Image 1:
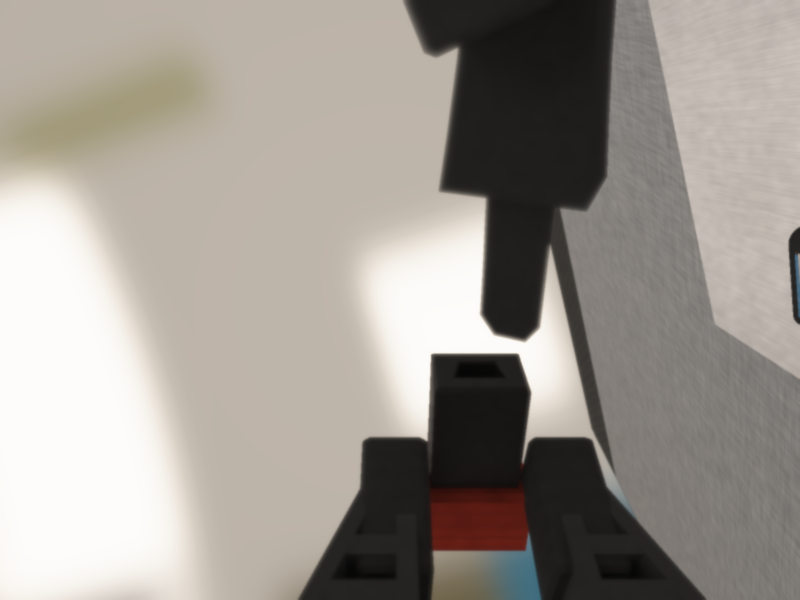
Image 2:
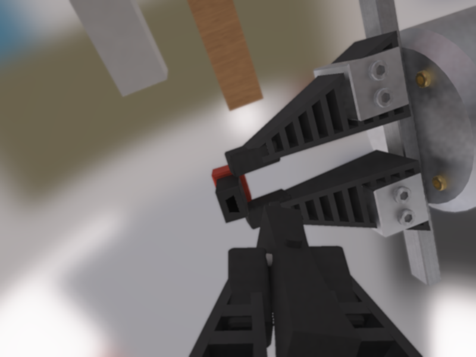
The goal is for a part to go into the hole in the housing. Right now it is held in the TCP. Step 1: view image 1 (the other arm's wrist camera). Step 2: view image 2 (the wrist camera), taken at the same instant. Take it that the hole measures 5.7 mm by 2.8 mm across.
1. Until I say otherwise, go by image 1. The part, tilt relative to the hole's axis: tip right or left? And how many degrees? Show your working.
Tip at (511, 335)
20 mm back along its center line: (533, 91)
If it were straight, that would be at (538, 92)
The difference has a component of 5.2 px left
At about 14.63 px/mm, that's 5.2 / 14.63 = 0.4 mm
Its back end leans asin(0.4 / 20) = 1° that way, so its tip points right
=> 1 deg right

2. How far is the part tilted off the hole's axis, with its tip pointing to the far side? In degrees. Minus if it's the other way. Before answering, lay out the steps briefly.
If it were straight, the part would be seen about 59° from end-on
It's seen about 59° from end-on
Its back end leans 59 - 59 = 0°
=> 0

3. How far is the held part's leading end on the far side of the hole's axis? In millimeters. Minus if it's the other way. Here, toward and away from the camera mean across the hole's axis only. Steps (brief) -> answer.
Image 1: tip at (511, 335), hole at (478, 369)
Image 2: tip at (271, 206), hole at (232, 205)
Let g be the gap along the axis, d the offset away from image 1's camera, and s the offset to the right in image 1
s ≈ 2.8 mm
In image 1 it looks 3.1 mm out along the axis: 0.82 g + 0.57 d - 0.01 s = 3.1
In image 2 it looks 10.4 mm across the axis (right is positive): -0.99 d - 0.11 s = 10.4
Solving: g = 11.3 mm, d = -10.8 mm
=> -10.8

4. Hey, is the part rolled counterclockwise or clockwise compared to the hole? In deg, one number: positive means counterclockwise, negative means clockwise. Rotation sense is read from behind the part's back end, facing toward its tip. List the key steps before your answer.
Across its tip, its midline runs from (496, 332) to (526, 338)
Matched to the hole, that would run from (495, 335) to (527, 335)
So it's rolled about 26° clockwise
=> -26
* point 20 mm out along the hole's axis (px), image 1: (493, 195)
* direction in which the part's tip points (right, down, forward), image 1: [0.02, 0.88, 0.48]
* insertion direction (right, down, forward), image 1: [0.00, 0.87, 0.48]
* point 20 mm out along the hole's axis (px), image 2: (232, 234)
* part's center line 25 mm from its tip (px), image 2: (285, 254)
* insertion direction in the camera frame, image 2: [-0.01, -0.29, 0.96]
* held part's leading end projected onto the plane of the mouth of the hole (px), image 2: (267, 192)
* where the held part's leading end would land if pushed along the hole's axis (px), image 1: (500, 437)

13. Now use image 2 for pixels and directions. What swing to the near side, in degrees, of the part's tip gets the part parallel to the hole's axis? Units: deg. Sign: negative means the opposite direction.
-1
